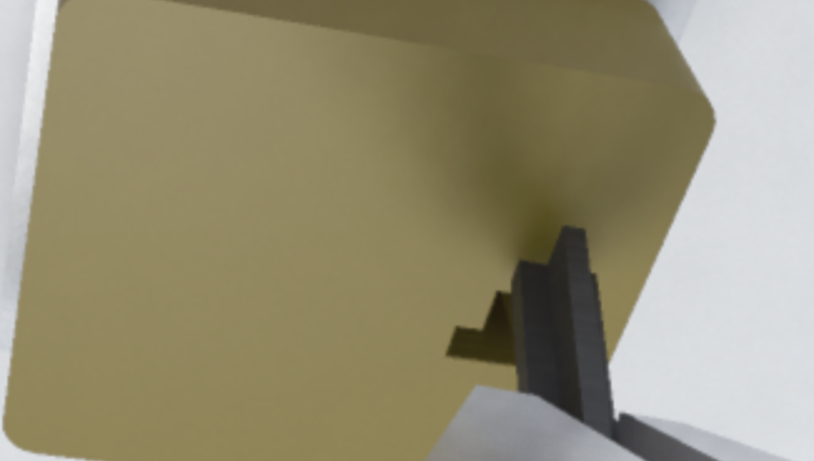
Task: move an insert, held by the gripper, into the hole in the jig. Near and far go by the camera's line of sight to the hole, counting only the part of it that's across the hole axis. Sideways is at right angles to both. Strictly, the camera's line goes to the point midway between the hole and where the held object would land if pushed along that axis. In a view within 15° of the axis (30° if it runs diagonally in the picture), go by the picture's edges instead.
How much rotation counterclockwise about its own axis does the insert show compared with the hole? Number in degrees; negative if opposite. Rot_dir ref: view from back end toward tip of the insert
2

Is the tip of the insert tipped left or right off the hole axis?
right

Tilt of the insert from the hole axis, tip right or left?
right

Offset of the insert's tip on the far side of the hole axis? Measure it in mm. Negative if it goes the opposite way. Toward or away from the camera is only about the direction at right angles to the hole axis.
-9

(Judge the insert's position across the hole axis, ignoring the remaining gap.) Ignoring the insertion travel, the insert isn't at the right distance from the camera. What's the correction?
Move it farther from the camera.

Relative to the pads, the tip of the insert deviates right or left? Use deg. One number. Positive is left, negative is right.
0
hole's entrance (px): (499, 328)
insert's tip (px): (561, 258)
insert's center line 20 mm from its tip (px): (574, 382)
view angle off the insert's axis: 39 degrees
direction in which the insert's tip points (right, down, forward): [0.11, -0.69, 0.72]
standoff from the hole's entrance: 2 mm
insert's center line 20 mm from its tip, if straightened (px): (601, 369)
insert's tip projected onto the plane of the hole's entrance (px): (557, 245)
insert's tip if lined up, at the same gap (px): (503, 341)
